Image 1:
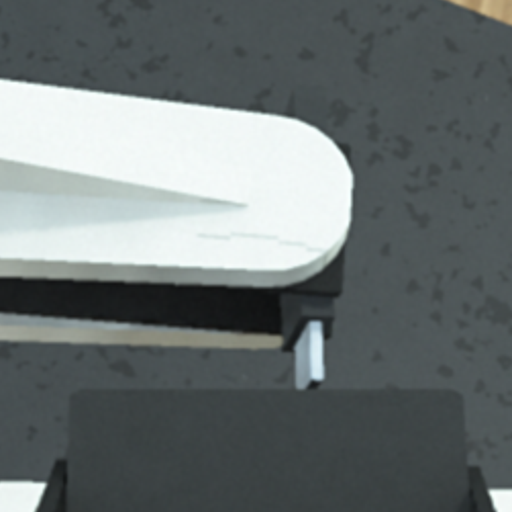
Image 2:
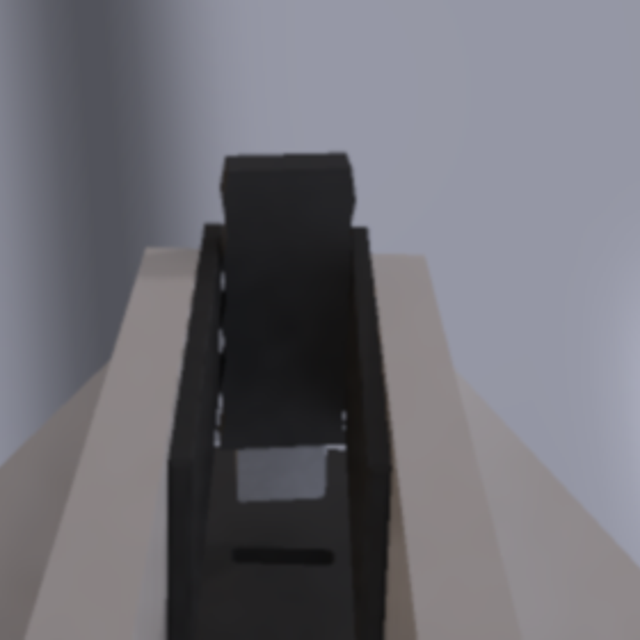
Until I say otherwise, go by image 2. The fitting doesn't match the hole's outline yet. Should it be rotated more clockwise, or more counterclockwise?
It should be rotated more clockwise.
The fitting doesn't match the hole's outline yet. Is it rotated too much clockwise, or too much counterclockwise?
It's rotated too much counterclockwise.
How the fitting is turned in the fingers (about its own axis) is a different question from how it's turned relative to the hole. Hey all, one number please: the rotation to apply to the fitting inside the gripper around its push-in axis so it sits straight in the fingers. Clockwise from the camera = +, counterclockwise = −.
7°
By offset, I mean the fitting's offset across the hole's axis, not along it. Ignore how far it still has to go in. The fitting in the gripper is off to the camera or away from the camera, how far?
Away from the camera, 3.6 mm.
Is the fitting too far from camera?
Yes
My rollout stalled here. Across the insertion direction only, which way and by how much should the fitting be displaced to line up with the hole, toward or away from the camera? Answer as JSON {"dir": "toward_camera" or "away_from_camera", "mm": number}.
{"dir": "toward_camera", "mm": 3.6}
